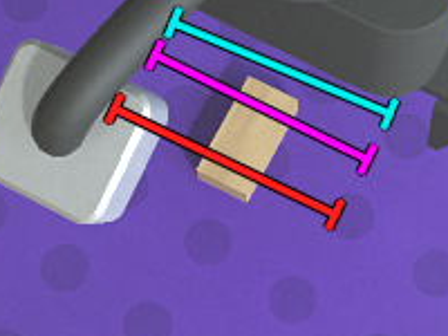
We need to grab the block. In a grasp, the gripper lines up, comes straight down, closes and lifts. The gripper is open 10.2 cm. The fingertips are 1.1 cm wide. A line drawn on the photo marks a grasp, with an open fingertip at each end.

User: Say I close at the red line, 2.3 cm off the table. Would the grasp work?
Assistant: No
